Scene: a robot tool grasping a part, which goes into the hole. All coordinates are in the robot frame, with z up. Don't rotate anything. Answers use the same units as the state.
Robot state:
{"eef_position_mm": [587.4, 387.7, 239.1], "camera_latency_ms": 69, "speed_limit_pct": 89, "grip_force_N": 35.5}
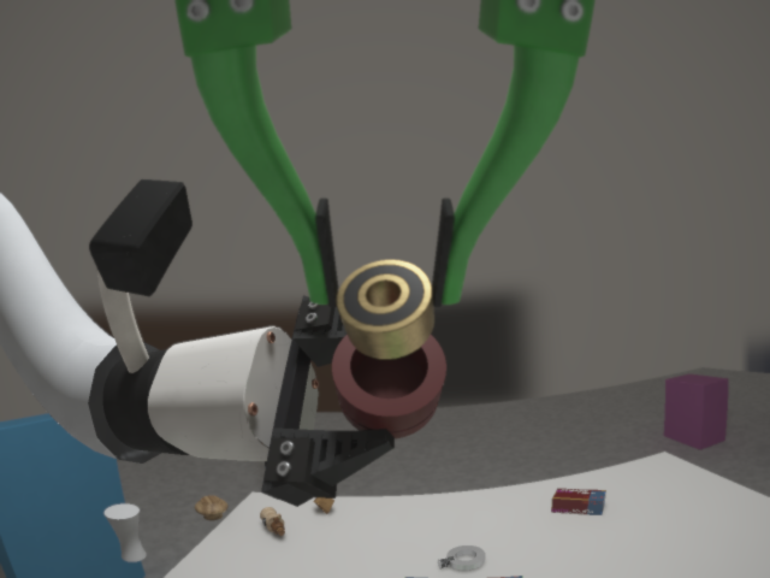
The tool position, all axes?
[587.4, 387.7, 239.1]
